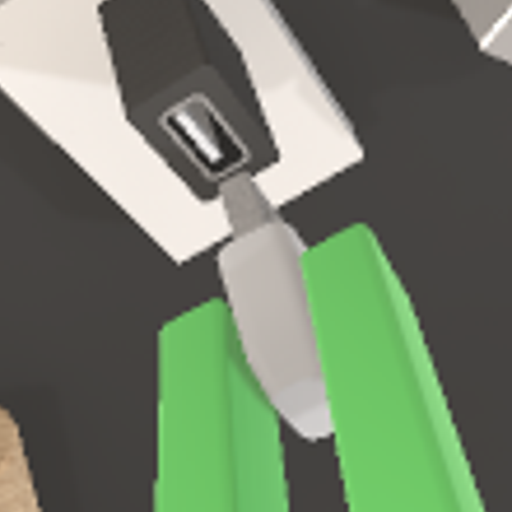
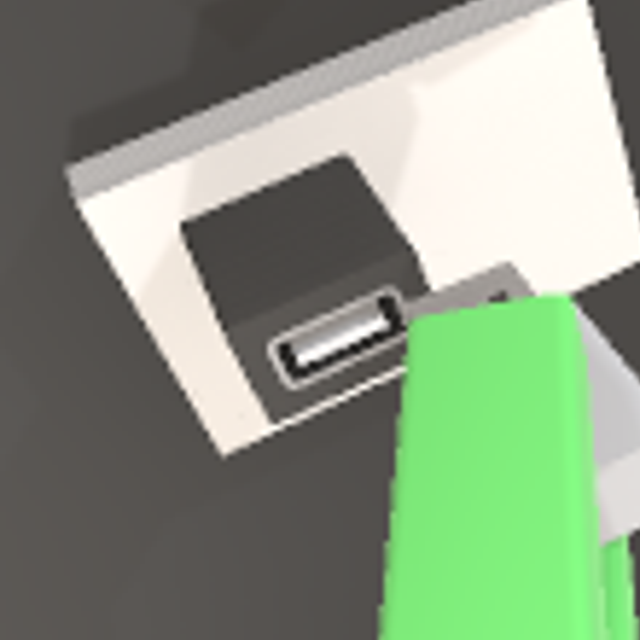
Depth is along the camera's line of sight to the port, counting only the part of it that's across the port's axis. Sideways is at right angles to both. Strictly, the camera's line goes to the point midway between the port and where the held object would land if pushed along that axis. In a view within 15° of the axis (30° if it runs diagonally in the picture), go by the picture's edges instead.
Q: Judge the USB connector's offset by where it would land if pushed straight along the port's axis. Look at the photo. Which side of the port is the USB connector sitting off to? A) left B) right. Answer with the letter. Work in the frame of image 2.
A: B

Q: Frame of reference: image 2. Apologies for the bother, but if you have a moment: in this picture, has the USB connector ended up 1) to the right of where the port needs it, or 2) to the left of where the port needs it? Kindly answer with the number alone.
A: 1
